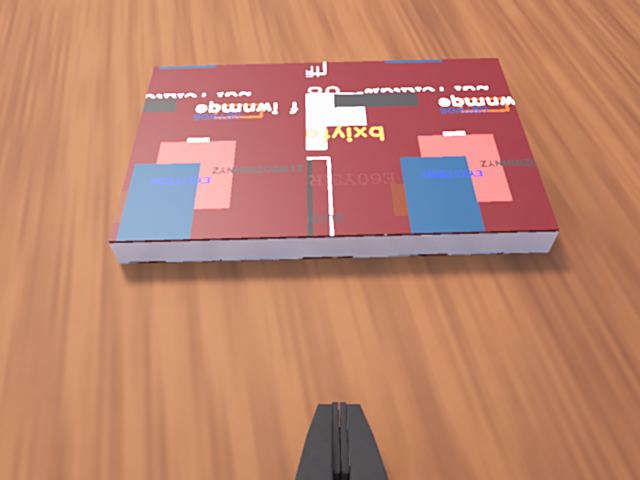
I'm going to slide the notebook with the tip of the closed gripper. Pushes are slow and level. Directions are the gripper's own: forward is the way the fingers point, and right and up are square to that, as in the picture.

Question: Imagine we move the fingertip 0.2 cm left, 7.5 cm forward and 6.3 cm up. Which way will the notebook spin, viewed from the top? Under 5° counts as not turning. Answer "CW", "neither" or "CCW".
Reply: neither

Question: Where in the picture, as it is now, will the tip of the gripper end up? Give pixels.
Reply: (329, 140)

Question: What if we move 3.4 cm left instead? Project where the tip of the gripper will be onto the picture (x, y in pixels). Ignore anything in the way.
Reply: (194, 427)
